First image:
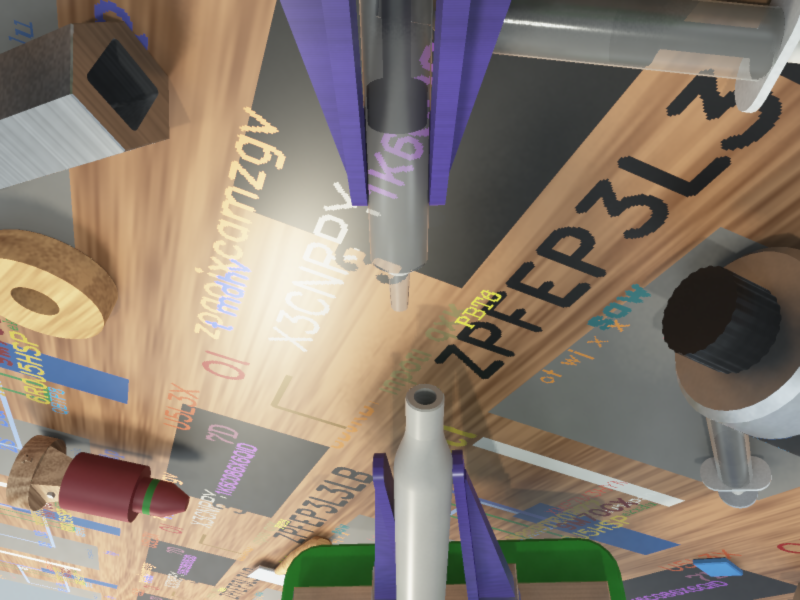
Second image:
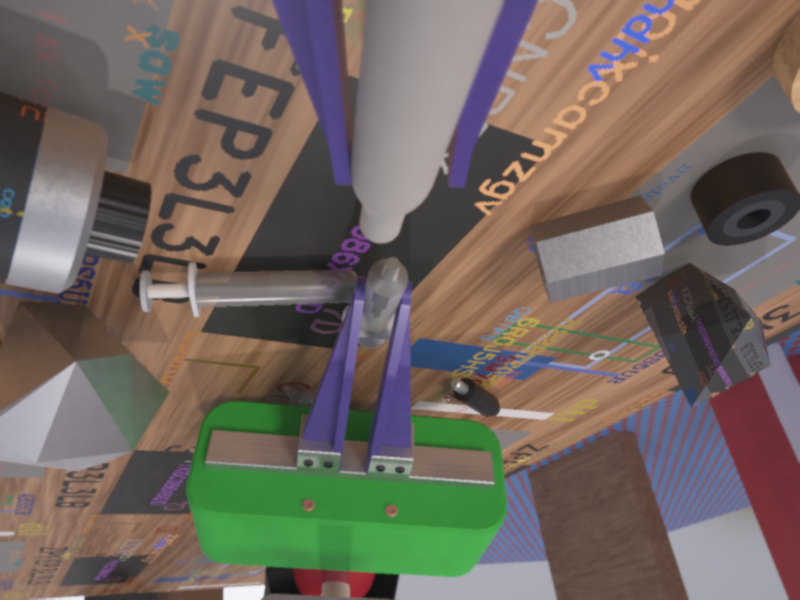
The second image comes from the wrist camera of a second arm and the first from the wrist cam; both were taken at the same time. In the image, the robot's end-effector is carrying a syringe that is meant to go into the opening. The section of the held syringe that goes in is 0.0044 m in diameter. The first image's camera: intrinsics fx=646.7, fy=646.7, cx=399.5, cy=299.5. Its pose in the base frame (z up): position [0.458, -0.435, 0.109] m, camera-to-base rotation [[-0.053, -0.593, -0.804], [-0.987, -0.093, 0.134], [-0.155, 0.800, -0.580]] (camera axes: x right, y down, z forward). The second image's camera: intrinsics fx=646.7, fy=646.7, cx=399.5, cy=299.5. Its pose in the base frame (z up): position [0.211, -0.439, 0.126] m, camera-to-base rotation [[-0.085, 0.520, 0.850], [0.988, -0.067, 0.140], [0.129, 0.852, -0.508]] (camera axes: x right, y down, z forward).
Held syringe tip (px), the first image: [399, 306]
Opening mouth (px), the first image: [425, 396]
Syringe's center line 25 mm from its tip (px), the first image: [398, 199]
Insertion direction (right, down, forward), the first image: [0.01, 0.79, 0.61]
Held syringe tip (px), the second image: [393, 263]
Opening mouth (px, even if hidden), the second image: [380, 224]
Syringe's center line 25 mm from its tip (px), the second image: [383, 290]
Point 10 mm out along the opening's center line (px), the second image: [376, 240]
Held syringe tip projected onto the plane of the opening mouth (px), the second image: [405, 225]
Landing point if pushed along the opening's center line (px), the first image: [400, 395]
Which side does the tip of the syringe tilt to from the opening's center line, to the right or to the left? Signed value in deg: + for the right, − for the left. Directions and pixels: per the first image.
0
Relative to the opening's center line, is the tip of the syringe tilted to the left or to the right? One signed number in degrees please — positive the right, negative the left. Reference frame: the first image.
0
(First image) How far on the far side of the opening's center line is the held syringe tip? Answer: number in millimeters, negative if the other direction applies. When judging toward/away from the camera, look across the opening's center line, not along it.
+0.2
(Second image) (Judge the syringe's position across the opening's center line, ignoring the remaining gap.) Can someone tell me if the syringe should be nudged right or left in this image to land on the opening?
It should be nudged left.
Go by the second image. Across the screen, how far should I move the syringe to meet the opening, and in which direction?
5.5 mm to the left
